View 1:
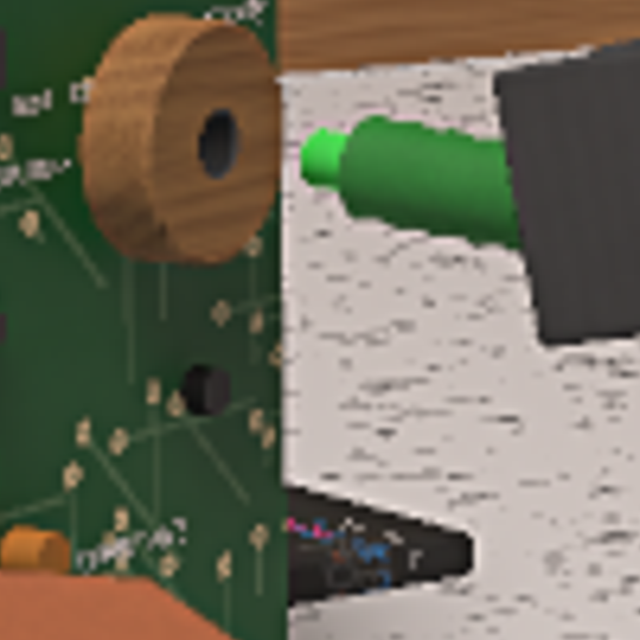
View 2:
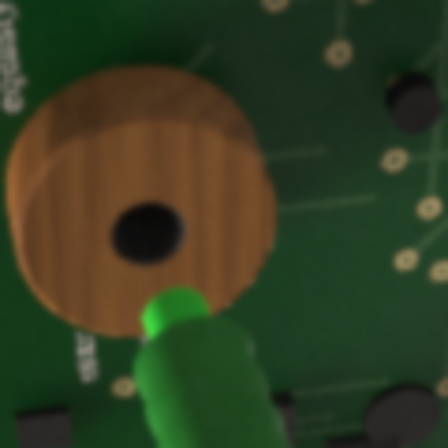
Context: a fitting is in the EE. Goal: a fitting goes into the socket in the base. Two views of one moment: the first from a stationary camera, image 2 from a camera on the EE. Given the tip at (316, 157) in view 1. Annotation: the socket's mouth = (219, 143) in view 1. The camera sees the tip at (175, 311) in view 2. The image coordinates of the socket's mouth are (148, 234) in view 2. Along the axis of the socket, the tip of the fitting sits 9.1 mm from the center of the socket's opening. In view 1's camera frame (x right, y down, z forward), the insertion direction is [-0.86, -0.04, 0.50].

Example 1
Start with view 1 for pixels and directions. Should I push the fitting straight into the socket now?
Not yet. Swing the fitting's rear end 5.0° toward the top of the picture and 3.2° away from the viewer, pivoting on its tip. Then slide it straight in.
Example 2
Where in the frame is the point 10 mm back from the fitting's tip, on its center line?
(419, 178)
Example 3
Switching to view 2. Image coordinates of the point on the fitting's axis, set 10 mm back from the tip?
(211, 412)
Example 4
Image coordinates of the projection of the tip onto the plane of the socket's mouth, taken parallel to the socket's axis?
(154, 233)
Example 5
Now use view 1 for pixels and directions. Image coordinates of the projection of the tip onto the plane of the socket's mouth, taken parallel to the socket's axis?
(219, 149)
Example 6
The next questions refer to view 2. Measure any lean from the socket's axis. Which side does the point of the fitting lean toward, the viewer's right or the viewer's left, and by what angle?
The viewer's left, 3.6°
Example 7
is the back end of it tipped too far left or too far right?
right
